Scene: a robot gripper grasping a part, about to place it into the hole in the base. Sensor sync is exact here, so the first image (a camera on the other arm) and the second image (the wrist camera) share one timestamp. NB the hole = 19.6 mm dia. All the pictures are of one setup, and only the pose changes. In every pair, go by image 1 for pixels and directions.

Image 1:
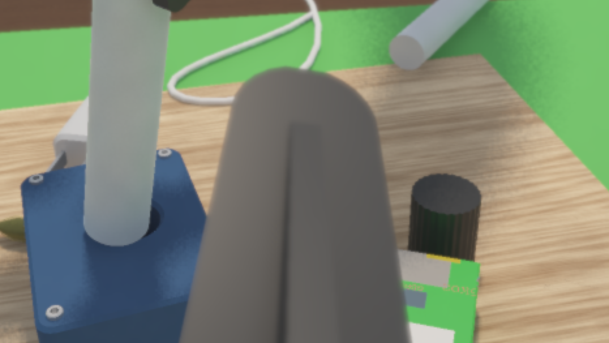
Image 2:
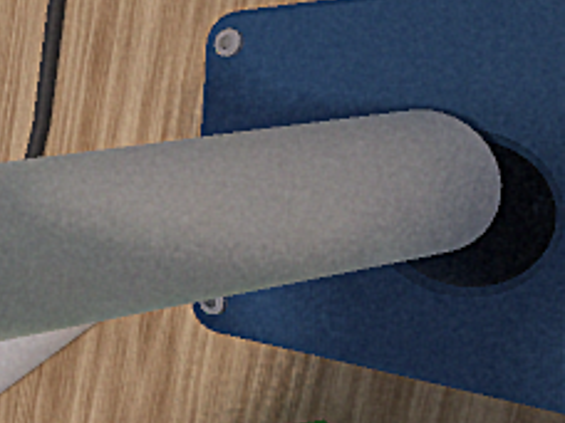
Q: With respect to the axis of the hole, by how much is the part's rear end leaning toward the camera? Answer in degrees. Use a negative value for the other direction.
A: 8
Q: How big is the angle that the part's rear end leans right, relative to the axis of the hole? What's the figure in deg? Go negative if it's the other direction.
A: 9
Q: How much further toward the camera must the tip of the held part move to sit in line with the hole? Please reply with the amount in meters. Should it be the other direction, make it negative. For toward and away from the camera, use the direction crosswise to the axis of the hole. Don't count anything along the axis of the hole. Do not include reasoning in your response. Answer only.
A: -0.0038
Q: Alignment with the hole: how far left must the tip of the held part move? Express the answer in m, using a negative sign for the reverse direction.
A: -0.0036
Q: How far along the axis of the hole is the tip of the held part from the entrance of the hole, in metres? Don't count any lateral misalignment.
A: 0.0022 m

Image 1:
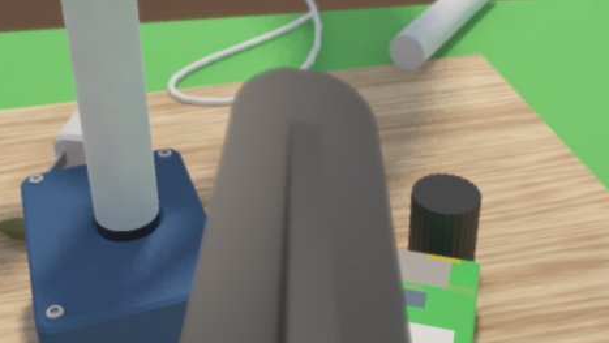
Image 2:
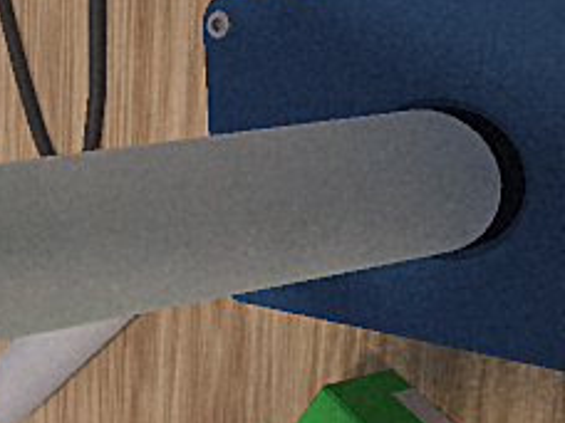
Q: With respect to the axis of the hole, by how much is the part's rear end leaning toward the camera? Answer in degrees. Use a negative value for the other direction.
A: 0
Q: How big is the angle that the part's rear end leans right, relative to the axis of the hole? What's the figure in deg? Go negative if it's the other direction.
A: 0
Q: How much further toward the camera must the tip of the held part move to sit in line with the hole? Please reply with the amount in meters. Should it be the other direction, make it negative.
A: 0.0000
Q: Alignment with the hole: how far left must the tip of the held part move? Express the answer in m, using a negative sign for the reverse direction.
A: 0.0000
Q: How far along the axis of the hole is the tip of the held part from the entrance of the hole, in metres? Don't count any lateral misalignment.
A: 0.0029 m
